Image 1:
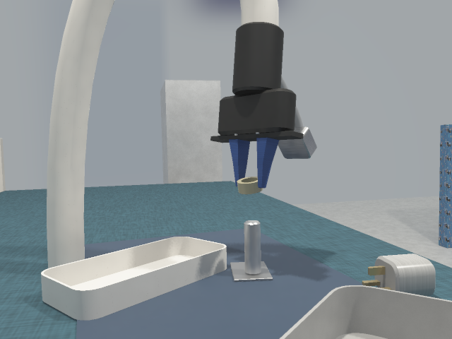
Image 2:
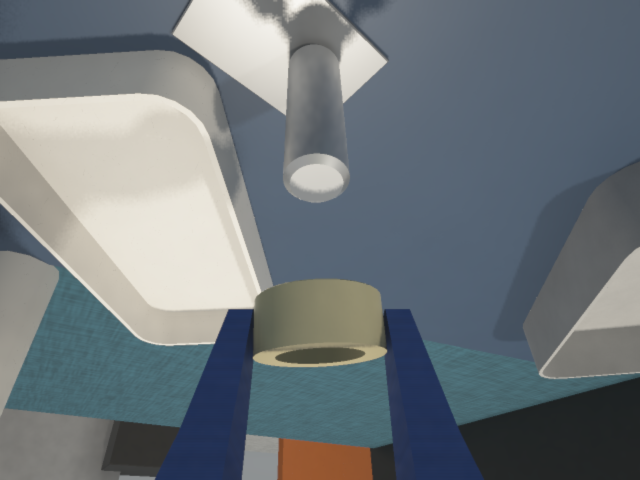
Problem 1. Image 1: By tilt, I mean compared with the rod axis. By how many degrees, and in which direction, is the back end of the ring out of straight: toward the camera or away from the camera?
10°, toward the camera

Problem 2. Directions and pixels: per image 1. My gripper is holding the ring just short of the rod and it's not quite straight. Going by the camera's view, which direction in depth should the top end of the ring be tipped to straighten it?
Away from the camera

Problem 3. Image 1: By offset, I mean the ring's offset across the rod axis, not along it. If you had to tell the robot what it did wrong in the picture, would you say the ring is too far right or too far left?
I'd say it's too far left.

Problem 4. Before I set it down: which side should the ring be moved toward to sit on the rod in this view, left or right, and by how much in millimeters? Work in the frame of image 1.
Right, 0.9 millimeters

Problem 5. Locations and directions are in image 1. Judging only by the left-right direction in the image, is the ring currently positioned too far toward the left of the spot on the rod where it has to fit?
Yes

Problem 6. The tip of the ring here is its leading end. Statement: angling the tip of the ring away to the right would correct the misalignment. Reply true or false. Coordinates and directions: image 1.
false
